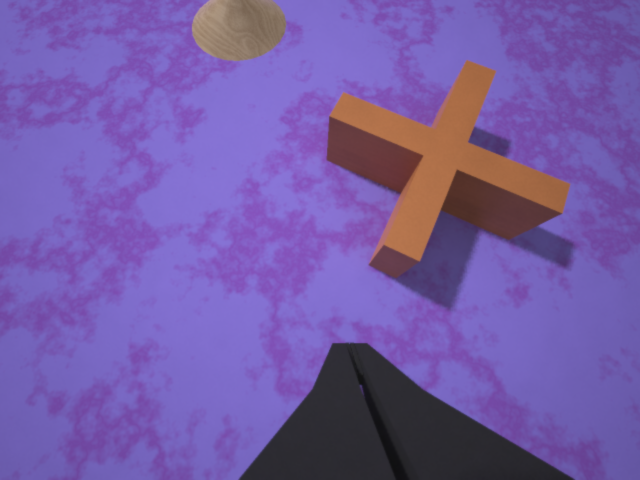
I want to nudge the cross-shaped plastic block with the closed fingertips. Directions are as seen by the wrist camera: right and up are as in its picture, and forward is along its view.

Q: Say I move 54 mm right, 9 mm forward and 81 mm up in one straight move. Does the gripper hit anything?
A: Yes

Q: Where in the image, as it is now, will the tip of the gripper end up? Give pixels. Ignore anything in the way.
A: [466, 160]

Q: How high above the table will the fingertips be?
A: 22 mm
